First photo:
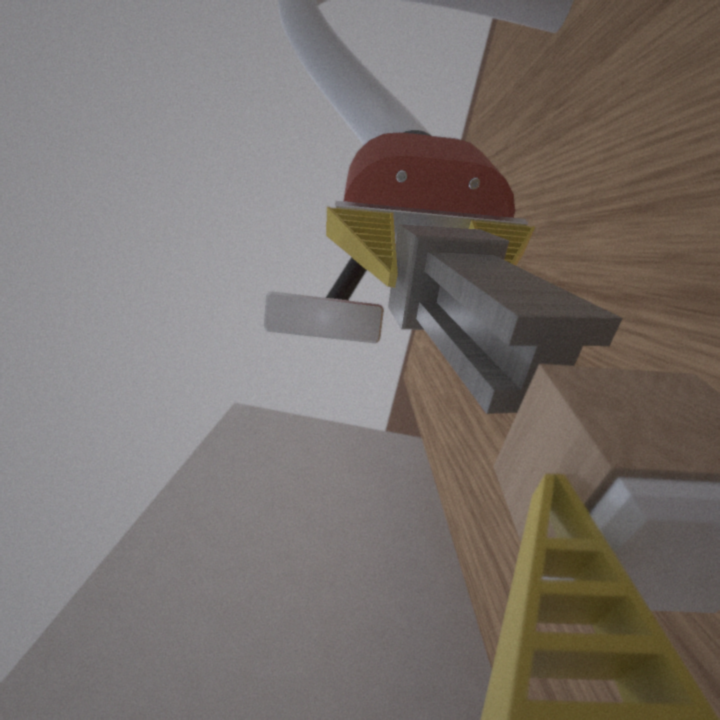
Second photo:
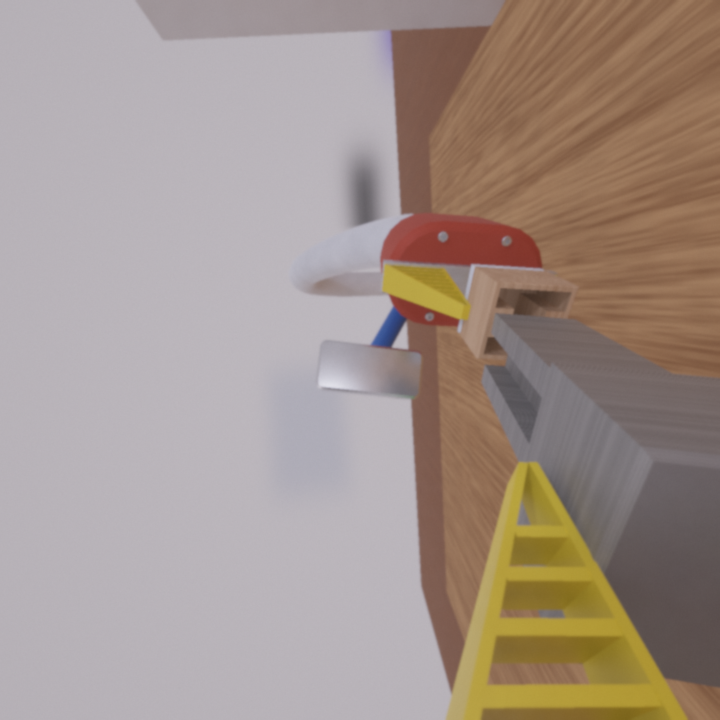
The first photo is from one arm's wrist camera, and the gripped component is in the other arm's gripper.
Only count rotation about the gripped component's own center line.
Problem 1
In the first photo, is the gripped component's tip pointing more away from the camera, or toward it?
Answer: toward
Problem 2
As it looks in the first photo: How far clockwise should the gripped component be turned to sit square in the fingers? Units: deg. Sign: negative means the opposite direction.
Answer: 0
